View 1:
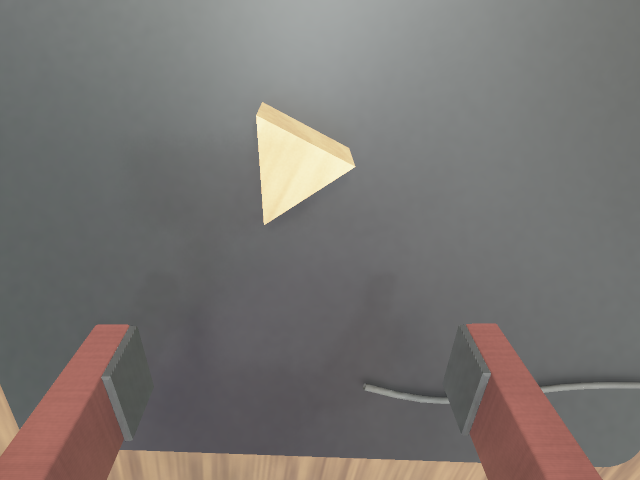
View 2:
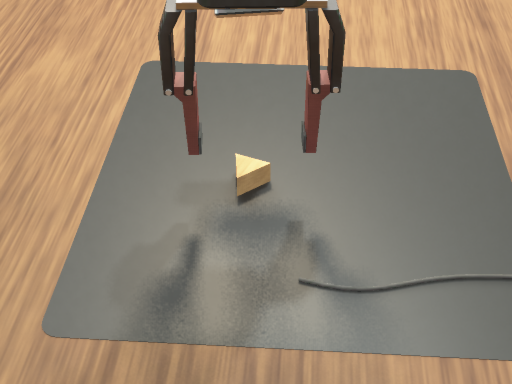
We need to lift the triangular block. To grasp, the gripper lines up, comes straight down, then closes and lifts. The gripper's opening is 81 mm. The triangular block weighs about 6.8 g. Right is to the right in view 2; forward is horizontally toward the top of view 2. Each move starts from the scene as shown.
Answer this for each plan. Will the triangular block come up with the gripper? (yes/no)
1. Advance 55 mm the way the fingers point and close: no
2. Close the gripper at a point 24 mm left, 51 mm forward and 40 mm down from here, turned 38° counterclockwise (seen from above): no
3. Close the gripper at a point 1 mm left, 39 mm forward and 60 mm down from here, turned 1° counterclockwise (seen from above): yes
